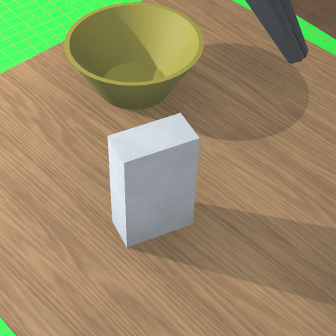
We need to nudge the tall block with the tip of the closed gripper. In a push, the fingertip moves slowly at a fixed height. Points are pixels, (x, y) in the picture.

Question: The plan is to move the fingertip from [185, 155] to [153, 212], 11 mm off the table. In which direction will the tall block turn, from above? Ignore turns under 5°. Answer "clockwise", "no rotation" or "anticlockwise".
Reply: clockwise
